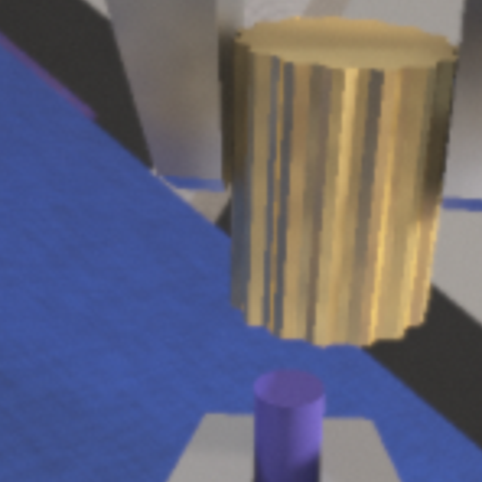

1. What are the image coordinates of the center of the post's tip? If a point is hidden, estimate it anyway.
x=289, y=387
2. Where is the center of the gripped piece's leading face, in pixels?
x=327, y=300
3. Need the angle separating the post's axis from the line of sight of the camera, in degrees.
57.8
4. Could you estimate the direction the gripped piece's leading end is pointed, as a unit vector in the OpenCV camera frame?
[-0.05, 0.82, 0.58]
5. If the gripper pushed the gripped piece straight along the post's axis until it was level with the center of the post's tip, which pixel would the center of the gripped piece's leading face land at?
x=322, y=402
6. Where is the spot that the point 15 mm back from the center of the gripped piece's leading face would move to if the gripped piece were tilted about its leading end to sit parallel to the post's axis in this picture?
x=336, y=143
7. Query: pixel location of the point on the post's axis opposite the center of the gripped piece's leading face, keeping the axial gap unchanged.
x=292, y=286
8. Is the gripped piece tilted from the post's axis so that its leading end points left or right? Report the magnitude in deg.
1.1° left
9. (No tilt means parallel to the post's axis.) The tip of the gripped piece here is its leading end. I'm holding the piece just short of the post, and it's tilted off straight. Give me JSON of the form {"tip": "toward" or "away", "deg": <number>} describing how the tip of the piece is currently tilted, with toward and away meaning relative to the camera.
{"tip": "toward", "deg": 1.9}
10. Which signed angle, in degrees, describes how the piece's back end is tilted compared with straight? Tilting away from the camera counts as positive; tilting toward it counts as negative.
+1.9°
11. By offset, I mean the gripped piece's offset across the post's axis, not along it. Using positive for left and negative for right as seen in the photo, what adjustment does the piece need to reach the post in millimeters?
+3 mm
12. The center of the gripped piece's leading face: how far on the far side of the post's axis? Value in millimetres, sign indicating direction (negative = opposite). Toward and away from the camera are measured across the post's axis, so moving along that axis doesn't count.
-3
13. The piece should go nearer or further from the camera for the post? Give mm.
Further, 3 mm.
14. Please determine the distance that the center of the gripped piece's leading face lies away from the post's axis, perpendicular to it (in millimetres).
4
